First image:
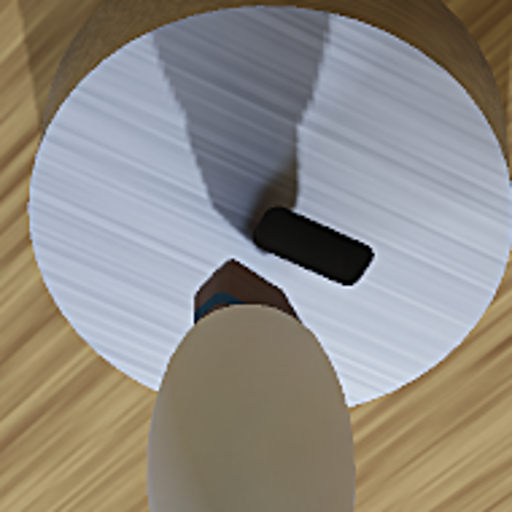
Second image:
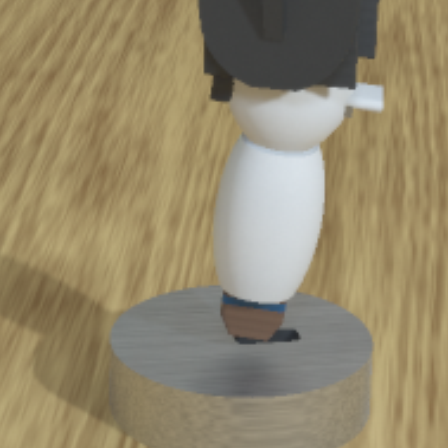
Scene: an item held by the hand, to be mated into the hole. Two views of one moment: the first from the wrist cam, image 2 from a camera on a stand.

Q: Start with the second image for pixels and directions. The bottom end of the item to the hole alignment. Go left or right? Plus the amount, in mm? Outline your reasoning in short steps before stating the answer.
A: Tip at (248, 333), hole at (266, 336)
Gap along the axis ≈ 2.9 mm
Pushed straight in, it lands at (248, 349)
Its miss has a component of 18.0 px left
Scale that way ≈ 6.07 px/mm
Offset = 18.0 / 6.07 = 3.0 mm
=> right, 3.0 mm
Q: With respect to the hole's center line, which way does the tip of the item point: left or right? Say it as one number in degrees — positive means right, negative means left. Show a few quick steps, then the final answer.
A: Tip at (248, 333)
30 mm back along its center line: (275, 170)
If it were straight, that would be at (253, 163)
The difference has a component of 22.3 px right
At about 6.33 px/mm, that's 22.3 / 6.33 = 3.5 mm
Its tail end leans asin(3.5 / 30) = 7° that way, so its tip points left
=> -7
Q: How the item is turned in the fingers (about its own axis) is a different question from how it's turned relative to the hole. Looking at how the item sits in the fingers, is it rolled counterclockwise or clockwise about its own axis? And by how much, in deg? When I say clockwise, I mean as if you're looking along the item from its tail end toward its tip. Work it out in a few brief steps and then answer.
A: Across its tip, its midline runs from (228, 330) to (269, 336)
Square in the fingers, that would run from (228, 328) to (268, 338)
So it's rolled about 12° counterclockwise
=> counterclockwise, 12°
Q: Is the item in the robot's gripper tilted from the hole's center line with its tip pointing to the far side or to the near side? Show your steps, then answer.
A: Tip at (248, 333)
30 mm back along its center line: (275, 170)
If it were straight, that would be at (253, 163)
The difference has a component of 4.8 px to the near side
At about 2.25 px/mm, that's 4.8 / 2.25 = 2.1 mm
Its tail end leans asin(2.1 / 30) = 4° that way, so its tip points to the far side
=> far side
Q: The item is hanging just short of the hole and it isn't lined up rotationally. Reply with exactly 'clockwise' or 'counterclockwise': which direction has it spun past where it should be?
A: clockwise
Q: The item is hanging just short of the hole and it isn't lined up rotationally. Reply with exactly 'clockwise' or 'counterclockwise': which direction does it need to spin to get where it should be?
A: counterclockwise
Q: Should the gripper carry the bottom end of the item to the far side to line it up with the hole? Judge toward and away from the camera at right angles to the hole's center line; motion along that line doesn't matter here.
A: yes
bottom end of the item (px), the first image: (249, 283)
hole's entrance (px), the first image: (313, 246)
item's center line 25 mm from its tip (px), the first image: (251, 491)
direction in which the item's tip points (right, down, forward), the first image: [0.00, -0.78, 0.62]
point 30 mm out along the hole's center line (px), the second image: (271, 168)
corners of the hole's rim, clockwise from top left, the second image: (231, 332), (295, 327), (302, 340), (237, 344)
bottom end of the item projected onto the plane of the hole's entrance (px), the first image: (250, 265)
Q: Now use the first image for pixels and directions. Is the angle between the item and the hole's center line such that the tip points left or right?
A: left
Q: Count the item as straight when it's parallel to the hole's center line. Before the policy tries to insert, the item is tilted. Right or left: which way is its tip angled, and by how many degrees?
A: Left, 3 degrees
